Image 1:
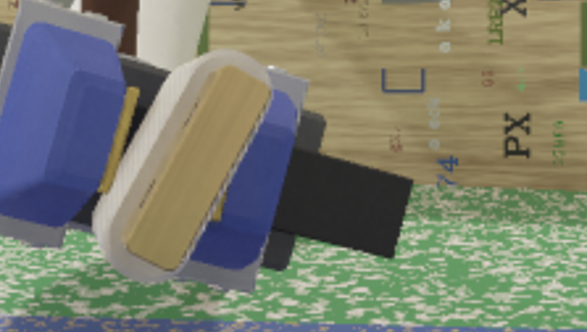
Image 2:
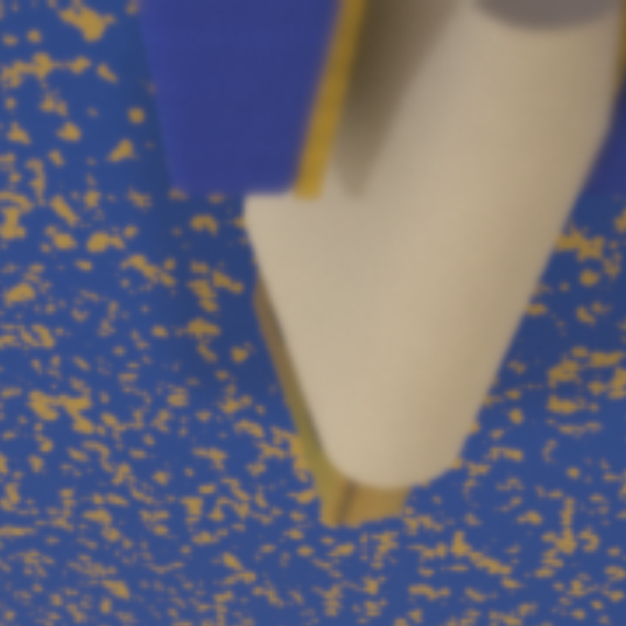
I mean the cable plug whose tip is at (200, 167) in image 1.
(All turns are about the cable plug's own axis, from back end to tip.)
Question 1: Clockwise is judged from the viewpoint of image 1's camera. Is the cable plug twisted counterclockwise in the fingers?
no
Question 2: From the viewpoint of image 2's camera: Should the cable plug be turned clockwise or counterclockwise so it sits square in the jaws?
clockwise
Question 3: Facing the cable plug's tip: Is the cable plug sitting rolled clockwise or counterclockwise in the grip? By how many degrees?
clockwise, 13°
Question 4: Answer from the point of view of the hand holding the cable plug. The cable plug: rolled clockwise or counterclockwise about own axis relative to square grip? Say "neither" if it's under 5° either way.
counterclockwise
